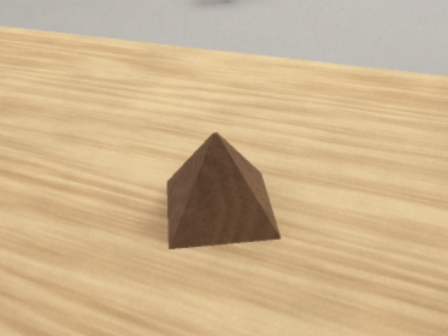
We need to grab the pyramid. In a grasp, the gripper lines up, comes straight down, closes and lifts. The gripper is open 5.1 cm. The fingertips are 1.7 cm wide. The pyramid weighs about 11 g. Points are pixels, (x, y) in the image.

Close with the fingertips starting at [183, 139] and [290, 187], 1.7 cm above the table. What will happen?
It slips out of the fingers as they lift.
